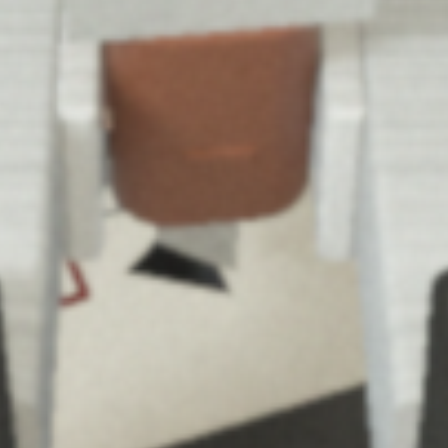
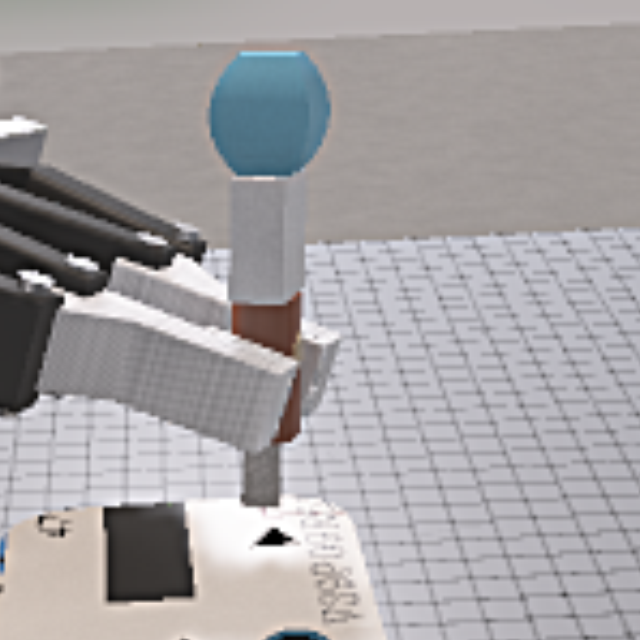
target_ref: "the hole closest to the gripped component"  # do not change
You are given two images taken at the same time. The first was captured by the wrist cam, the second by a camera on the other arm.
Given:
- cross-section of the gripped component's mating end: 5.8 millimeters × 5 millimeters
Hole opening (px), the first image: (182,256)
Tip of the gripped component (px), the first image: (206,237)
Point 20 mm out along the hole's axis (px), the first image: (244,103)
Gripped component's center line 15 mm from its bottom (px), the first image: (209,120)
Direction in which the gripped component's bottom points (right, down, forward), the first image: [-0.03, 0.51, 0.86]
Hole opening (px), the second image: (274,538)
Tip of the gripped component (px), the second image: (263,505)
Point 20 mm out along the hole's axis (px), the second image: (271,411)
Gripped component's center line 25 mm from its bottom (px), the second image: (266,333)
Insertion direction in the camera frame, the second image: [0.03, 0.85, 0.52]
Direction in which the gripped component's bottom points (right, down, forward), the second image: [-0.01, 0.93, 0.36]
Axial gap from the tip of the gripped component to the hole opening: 5.4 mm
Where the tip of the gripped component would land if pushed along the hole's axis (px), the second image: (264,539)
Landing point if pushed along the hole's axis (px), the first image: (191,275)
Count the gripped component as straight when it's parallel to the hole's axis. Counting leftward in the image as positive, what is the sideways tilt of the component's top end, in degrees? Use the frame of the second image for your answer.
-3°
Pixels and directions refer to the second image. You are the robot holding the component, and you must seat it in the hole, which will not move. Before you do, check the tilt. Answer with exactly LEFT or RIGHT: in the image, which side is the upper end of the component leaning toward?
RIGHT
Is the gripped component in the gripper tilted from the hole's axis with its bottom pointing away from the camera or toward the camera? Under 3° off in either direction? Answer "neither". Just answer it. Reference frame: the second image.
Toward
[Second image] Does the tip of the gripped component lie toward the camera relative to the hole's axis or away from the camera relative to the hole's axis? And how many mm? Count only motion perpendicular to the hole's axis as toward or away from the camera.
Toward, 0.1 mm
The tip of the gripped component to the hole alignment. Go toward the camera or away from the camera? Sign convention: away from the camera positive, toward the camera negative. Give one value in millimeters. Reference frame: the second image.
0.1
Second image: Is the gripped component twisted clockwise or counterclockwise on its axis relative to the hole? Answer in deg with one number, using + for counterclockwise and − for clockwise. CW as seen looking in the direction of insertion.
-16
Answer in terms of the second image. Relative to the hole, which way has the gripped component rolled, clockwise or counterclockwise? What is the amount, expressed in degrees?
Clockwise, 16°
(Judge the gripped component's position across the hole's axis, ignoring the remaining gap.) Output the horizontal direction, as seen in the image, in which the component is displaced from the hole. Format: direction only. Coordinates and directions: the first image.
right
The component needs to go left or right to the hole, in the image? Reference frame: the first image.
Left
